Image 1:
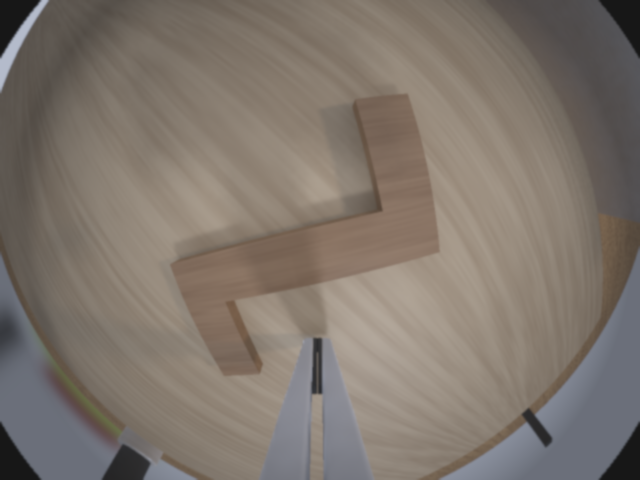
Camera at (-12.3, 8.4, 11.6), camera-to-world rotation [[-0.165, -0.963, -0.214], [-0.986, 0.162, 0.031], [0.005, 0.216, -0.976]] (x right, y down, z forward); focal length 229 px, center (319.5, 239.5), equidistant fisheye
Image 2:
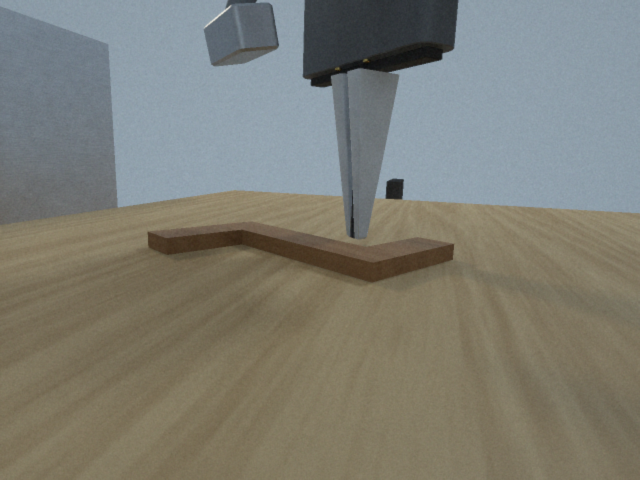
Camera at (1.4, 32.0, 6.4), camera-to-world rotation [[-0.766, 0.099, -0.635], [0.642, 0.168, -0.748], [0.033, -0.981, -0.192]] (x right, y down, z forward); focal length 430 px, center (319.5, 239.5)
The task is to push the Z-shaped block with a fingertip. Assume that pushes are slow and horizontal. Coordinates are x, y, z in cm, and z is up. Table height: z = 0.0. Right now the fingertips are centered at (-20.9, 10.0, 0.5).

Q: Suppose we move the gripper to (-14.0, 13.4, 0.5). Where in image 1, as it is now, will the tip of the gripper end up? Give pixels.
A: (230, 241)

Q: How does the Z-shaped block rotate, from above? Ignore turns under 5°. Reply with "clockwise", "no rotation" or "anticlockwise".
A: clockwise
